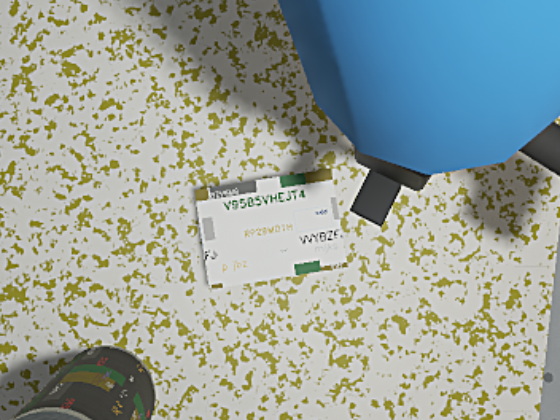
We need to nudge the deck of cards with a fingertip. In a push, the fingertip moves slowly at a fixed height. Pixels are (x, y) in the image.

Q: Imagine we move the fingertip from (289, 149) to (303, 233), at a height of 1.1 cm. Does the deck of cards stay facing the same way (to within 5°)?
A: No
